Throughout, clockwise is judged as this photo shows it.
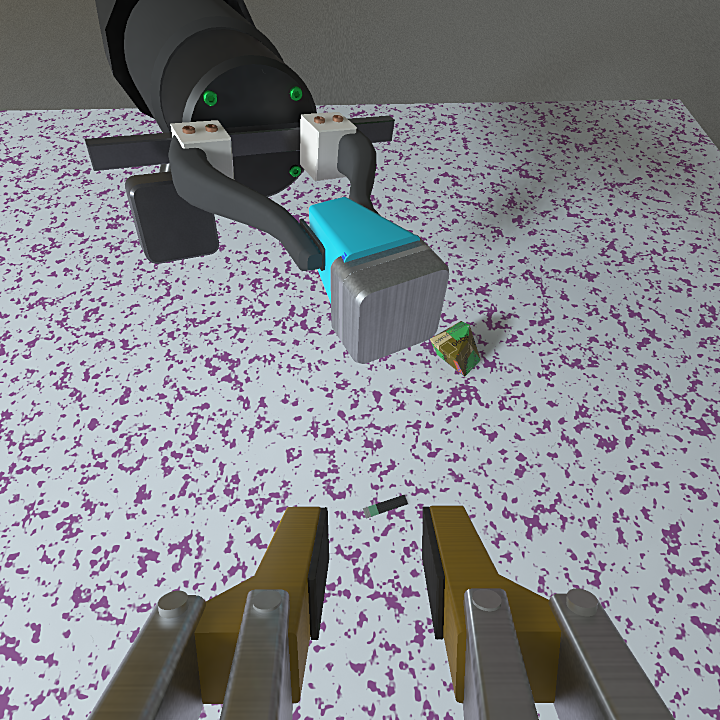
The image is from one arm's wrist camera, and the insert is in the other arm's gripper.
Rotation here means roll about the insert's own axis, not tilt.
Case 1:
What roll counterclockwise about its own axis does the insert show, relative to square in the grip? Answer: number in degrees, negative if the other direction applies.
+6
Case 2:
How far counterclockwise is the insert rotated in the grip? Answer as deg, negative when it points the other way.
+6
